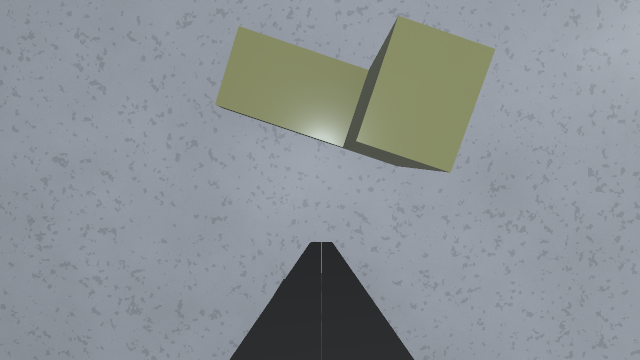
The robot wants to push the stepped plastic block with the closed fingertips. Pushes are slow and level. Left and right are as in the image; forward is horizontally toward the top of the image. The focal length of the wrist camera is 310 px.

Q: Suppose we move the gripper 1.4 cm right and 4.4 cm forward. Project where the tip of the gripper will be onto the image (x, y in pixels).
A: [358, 133]

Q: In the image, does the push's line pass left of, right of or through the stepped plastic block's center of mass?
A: Through it

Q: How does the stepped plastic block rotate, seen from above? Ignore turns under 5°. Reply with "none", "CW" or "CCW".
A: none

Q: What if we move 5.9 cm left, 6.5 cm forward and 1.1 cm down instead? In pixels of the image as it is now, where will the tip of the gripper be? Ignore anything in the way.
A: [179, 86]

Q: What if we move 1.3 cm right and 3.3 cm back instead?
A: [352, 326]
